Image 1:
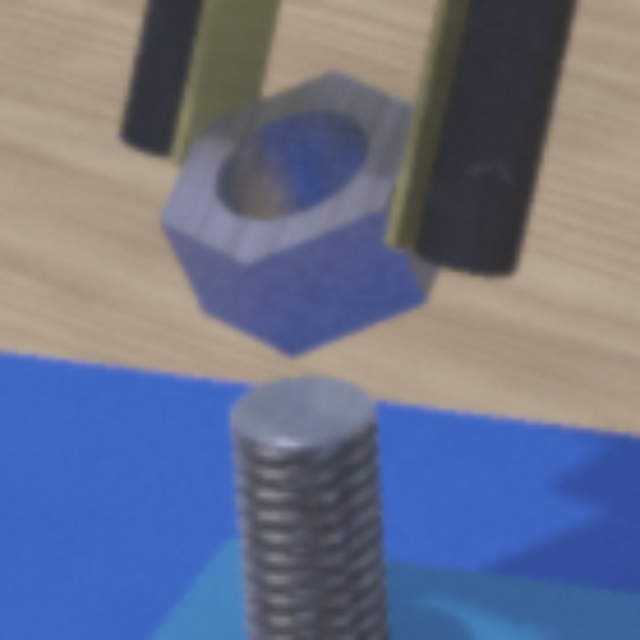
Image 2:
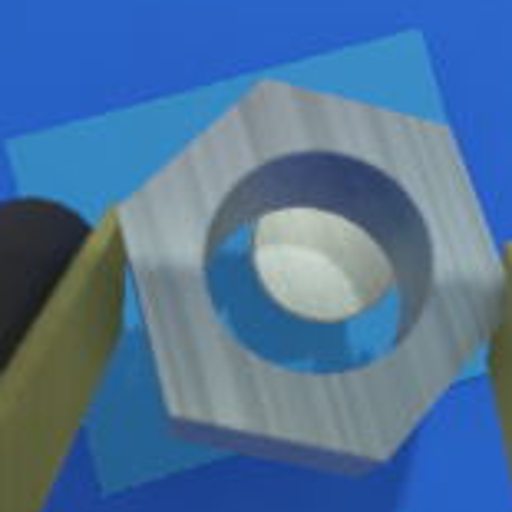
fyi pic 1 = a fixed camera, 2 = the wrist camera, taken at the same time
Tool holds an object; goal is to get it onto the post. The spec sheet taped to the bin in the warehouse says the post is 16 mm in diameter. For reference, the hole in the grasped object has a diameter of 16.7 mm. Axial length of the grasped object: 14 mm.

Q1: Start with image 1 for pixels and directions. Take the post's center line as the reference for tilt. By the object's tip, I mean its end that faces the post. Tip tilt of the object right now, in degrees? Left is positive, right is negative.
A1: -17°

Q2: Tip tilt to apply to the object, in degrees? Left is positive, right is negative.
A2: +17°

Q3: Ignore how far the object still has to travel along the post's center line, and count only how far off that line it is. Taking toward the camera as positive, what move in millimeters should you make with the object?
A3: 1.4 mm

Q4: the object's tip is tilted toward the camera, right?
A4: no

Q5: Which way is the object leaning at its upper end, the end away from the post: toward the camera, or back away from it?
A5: Toward the camera

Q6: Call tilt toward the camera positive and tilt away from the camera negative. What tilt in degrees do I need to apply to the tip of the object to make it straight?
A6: +12°

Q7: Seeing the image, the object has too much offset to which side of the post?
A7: The right

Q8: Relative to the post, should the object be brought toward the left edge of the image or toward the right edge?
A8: It should be brought toward the left edge.

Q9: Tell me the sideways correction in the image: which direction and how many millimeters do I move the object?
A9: Left, 4.4 mm
